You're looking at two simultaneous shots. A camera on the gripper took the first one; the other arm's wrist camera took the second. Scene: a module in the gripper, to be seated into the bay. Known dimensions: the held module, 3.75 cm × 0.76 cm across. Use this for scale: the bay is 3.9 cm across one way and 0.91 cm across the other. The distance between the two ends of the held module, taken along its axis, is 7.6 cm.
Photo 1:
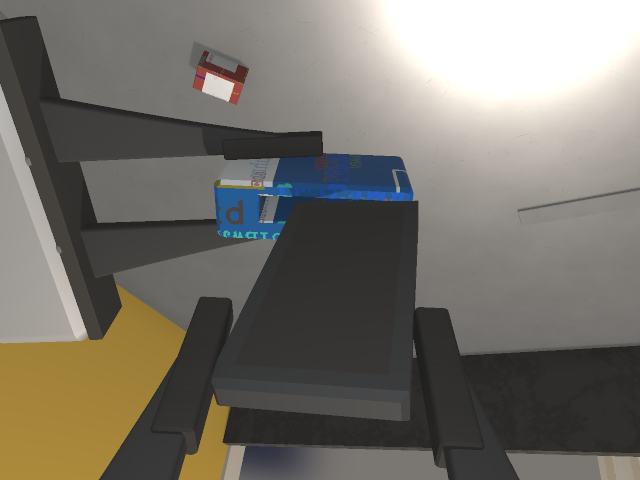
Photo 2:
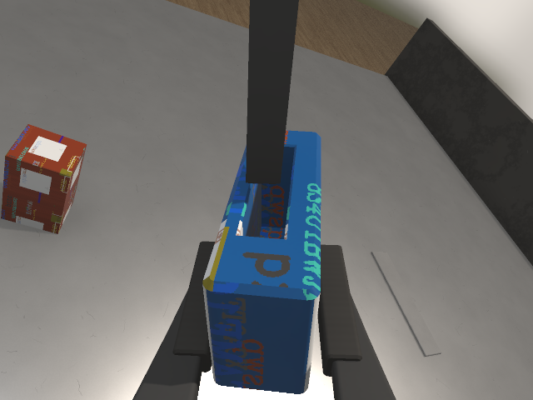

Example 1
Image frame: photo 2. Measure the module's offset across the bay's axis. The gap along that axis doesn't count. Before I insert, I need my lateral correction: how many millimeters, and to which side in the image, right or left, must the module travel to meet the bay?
2.4 mm, right
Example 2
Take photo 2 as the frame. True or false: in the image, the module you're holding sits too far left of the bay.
True
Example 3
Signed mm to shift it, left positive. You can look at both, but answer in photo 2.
-2.4 mm
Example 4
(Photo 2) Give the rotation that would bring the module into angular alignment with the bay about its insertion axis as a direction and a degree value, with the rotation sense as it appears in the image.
clockwise 8 deg
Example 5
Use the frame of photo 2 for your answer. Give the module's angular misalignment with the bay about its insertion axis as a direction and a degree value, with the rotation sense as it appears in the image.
anticlockwise 8 deg
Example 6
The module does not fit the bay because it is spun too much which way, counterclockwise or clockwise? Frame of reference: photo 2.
counterclockwise
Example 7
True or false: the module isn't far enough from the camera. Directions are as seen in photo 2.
False
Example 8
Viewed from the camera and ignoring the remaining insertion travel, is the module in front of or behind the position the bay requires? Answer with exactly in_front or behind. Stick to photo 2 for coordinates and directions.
behind
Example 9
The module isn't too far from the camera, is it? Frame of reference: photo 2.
Yes, it is.
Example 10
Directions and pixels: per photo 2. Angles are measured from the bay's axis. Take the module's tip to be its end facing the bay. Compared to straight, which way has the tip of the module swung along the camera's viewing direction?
Away from the camera
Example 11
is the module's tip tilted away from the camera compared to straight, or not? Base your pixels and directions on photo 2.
yes
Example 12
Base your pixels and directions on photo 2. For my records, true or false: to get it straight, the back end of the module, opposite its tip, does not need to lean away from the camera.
False
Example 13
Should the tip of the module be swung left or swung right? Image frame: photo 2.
It should be swung right.
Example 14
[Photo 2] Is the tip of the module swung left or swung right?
It's swung left.
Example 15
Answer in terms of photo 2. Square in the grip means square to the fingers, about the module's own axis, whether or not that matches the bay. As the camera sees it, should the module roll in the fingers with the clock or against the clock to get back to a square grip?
with the clock
